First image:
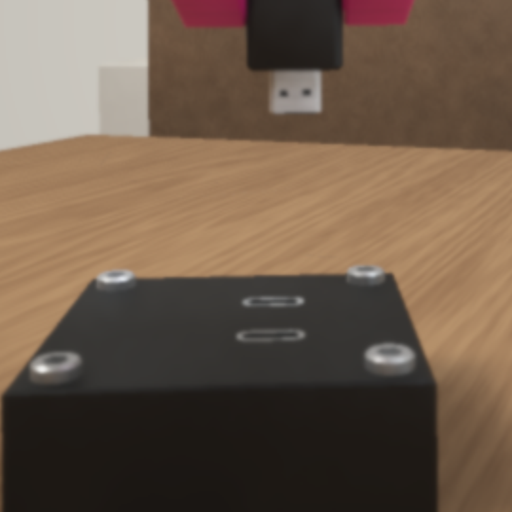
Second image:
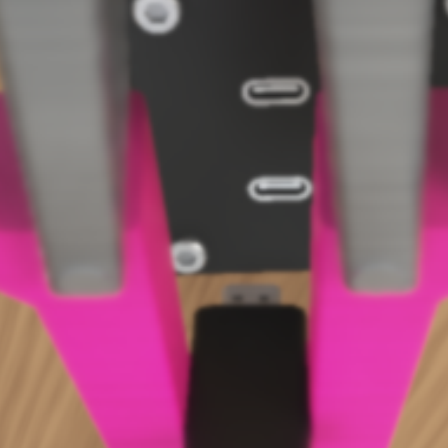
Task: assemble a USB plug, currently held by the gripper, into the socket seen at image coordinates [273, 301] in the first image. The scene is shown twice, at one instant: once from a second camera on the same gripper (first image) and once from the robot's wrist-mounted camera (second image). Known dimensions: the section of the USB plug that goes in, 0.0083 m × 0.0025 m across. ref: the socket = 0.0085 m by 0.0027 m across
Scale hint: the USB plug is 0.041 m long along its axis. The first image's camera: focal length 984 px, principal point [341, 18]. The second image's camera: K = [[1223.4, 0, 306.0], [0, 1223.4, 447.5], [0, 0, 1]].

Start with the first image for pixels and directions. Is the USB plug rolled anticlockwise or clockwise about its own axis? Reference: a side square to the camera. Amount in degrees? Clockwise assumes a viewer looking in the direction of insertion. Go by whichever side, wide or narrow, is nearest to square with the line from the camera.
2° clockwise

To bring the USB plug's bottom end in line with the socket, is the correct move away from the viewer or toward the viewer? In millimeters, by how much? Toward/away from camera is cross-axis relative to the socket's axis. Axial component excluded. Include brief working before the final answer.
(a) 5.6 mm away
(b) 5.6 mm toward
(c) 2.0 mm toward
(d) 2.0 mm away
The first image: tip at [295, 112], socket at [273, 301]
The second image: tip at [251, 290], socket at [280, 188]
Let g be the gap along the axis, d the offset away from the first image's camera, and s the offset to the right in the first image
s ≈ 3.8 mm
In the first image it looks 28.8 mm out along the axis: 0.96 g + 0.27 d = 28.8
In the second image it looks 13.9 mm out along the axis: 0.58 g + 0.81 d + 0.04 s = 13.9
Solving: g = 31.6 mm, d = -5.6 mm
Answer: a

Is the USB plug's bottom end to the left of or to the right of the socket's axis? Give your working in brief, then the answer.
Tip at [295, 112], socket at [273, 301]
Gap along the axis ≈ 31.5 mm
Pushed straight in, it lands at [297, 311]
Its miss has a component of 23.8 px to the right
Scale that way ≈ 6.2 px/mm
Offset = 23.8 / 6.2 = 3.8 mm
Answer: right

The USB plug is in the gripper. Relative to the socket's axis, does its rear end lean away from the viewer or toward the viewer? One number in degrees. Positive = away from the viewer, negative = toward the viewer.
-3

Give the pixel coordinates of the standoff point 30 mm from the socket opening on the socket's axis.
[271, 119]

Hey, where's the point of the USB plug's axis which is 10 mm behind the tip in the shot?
[295, 49]

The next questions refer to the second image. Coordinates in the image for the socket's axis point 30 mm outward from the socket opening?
[280, 312]

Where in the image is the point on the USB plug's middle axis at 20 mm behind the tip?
[248, 385]

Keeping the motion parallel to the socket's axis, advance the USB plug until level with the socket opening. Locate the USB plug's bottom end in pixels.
[253, 159]
